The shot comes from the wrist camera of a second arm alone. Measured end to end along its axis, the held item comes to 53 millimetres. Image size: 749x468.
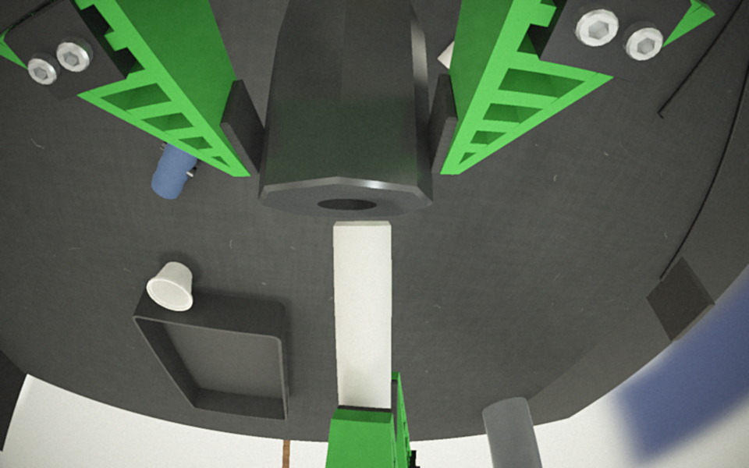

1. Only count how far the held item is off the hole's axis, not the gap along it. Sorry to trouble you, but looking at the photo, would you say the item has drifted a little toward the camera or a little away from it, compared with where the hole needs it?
toward
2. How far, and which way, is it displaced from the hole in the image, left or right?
3 mm right
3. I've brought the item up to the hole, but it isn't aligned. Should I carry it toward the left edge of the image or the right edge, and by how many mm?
The left edge, 3 mm
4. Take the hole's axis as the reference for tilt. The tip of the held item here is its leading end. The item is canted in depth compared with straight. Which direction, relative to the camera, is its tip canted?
Toward the camera
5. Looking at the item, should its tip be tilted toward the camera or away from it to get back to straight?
away
